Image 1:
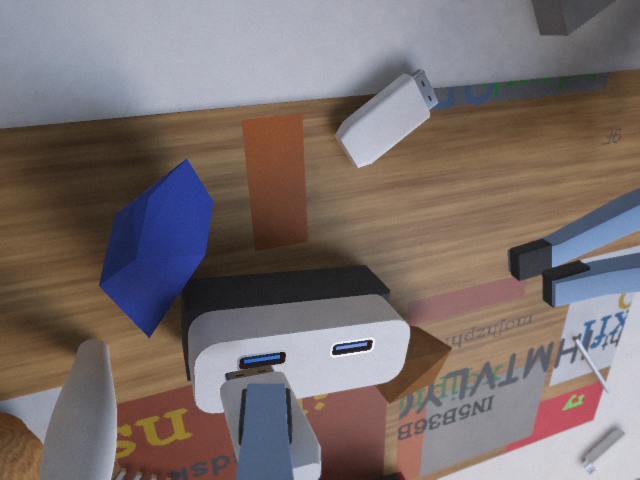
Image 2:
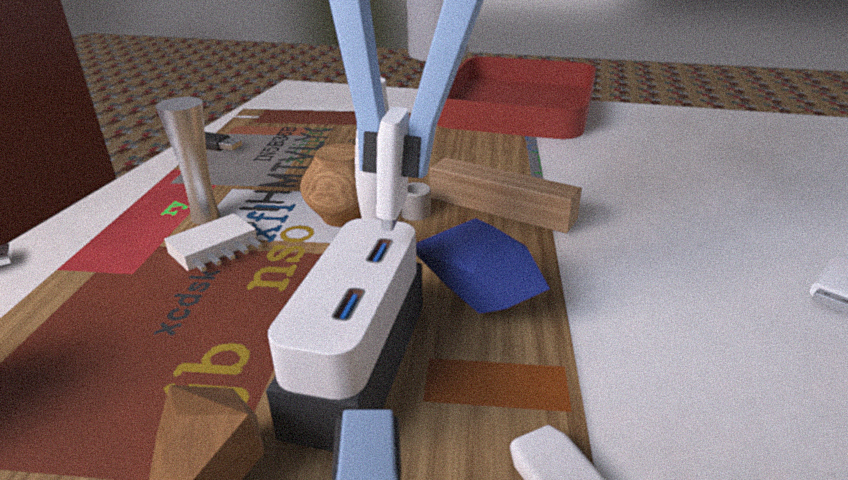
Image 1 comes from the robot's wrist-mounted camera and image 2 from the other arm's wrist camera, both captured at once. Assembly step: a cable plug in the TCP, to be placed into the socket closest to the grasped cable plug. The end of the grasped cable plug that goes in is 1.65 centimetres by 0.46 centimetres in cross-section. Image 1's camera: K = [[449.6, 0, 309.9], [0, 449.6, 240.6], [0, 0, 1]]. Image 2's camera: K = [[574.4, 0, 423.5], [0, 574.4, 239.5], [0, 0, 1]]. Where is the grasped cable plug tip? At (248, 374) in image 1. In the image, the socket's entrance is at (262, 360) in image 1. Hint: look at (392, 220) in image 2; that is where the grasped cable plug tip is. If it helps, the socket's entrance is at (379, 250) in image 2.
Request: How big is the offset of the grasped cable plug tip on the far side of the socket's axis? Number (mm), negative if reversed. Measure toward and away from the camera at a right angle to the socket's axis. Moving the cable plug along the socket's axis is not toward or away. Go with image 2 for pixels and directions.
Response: +5.9

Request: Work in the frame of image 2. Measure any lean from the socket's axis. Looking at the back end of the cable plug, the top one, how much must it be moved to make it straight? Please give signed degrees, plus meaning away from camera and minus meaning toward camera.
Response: +2°

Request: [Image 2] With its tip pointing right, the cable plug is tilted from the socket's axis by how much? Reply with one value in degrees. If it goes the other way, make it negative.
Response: -4

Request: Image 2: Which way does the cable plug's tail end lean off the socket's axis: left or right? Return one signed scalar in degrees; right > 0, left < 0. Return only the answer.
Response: +4

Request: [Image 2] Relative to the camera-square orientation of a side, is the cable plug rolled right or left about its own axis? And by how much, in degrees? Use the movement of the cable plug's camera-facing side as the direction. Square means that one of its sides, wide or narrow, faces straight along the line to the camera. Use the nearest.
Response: left, 14 deg
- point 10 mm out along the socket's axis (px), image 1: (269, 378)
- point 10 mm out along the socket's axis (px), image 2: (378, 228)
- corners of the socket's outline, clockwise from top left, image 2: (379, 238), (392, 240), (379, 262), (366, 260)
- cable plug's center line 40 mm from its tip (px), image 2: (394, 125)
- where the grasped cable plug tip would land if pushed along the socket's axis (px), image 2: (392, 241)
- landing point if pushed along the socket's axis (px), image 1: (243, 355)

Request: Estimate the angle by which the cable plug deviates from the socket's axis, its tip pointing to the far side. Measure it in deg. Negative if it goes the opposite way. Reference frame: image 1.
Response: +4
